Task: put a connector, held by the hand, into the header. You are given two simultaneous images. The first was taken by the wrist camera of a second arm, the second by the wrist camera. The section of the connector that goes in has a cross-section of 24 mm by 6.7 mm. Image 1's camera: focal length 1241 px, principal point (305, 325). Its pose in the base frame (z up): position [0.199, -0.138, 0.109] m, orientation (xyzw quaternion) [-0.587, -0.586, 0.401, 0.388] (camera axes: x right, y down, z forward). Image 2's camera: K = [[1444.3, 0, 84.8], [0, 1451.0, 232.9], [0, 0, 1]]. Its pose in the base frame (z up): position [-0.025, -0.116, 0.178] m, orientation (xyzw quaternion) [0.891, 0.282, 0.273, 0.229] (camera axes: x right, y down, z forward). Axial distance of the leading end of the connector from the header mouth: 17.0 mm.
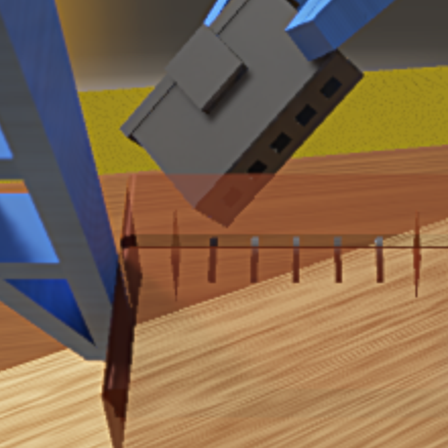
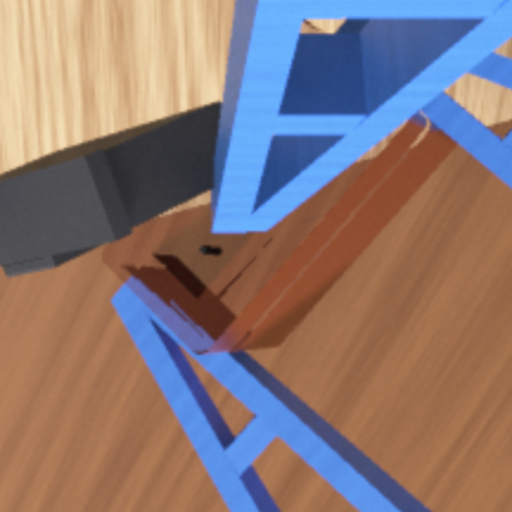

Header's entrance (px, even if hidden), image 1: (296, 228)
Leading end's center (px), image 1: (280, 143)
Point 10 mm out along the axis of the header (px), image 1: (296, 159)
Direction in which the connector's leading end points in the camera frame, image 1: [0.53, 0.64, -0.55]
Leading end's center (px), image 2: (146, 160)
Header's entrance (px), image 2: (248, 188)
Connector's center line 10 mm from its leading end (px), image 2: (69, 194)
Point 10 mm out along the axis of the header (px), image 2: (216, 180)
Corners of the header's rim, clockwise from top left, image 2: (301, 74), (352, 118), (197, 298), (151, 253)
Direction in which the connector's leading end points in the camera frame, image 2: [0.71, -0.34, 0.62]
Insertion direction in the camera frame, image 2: [0.42, 0.04, 0.91]
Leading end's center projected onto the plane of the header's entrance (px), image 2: (208, 174)
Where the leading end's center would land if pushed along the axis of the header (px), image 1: (278, 255)

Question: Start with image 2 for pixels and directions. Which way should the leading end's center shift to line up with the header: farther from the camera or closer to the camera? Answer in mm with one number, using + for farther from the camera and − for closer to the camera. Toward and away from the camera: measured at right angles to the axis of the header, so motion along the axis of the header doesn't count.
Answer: -4.7

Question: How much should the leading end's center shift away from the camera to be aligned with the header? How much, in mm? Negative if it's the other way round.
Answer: -4.7

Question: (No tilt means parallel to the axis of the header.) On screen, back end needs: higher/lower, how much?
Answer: Higher, 27°

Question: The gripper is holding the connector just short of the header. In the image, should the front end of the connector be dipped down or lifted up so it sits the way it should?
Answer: down

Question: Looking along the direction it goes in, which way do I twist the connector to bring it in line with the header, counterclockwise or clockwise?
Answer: Twist it 36° counterclockwise.

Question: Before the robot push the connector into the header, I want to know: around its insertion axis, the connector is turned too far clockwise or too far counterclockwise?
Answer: Too far clockwise

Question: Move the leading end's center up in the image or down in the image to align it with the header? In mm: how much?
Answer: 0.4 mm down

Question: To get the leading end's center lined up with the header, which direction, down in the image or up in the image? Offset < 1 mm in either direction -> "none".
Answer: none

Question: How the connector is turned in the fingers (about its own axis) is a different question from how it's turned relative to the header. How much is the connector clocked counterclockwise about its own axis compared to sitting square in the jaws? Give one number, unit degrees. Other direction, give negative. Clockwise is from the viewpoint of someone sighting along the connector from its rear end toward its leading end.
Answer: 29

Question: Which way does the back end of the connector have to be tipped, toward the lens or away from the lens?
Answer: Toward the lens
